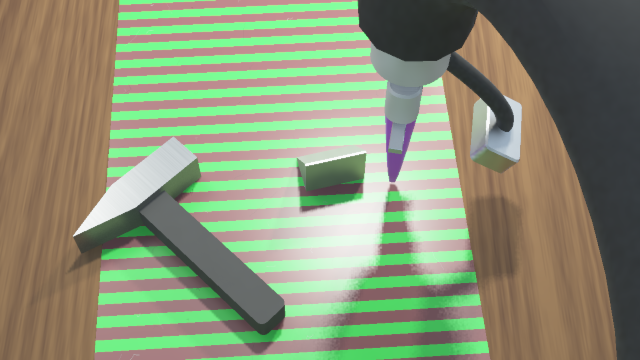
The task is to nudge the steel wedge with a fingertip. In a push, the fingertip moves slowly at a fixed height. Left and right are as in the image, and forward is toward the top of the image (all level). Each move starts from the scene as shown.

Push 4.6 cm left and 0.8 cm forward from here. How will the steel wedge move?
It slides along with almost no turn.

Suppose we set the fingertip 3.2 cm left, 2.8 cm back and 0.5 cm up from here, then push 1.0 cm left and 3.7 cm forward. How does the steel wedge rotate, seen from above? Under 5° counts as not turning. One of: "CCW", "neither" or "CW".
CCW

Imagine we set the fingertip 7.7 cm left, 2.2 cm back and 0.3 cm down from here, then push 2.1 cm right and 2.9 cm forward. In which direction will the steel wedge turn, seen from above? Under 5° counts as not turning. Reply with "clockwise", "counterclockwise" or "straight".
clockwise

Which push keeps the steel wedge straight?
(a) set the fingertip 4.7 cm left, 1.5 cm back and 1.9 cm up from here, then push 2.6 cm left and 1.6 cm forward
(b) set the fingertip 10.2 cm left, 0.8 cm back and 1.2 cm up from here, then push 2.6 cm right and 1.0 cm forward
(b)

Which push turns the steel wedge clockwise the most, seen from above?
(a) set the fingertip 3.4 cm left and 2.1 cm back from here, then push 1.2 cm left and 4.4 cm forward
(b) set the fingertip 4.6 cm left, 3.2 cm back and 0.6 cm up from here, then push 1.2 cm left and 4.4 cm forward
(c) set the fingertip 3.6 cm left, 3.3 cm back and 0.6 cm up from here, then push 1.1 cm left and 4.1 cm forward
(b)

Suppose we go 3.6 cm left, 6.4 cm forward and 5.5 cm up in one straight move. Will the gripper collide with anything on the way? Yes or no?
No
